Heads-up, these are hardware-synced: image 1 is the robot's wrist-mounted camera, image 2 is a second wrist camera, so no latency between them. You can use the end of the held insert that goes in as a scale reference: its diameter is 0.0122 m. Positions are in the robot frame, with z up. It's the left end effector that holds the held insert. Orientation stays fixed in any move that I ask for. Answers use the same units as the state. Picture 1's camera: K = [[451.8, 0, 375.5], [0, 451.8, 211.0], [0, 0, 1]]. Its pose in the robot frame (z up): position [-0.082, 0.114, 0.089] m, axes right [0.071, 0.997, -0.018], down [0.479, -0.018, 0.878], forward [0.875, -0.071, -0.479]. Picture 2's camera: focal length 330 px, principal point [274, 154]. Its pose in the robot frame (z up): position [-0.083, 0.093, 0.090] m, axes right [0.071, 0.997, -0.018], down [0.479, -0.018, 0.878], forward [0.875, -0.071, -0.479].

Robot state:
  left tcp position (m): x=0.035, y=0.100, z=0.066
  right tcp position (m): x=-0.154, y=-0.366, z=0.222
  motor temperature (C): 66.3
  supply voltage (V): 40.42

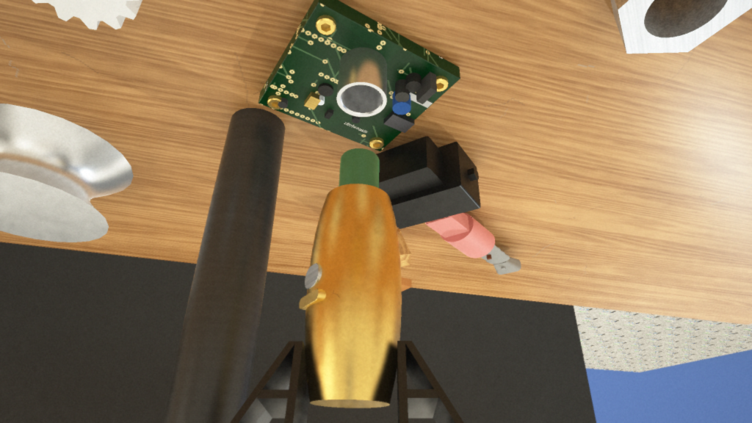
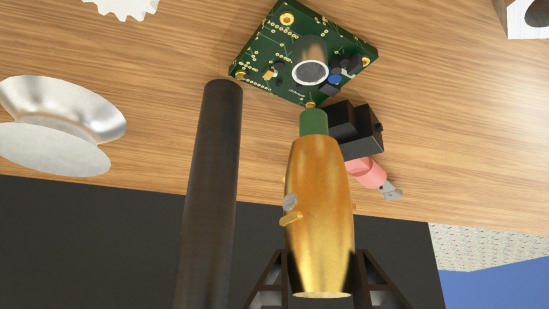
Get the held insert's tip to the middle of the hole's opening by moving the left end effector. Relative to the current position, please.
x=0.001, y=0.000, z=-0.025
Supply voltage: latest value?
40.42 V
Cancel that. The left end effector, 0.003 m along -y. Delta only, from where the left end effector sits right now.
x=0.000, y=-0.003, z=0.000
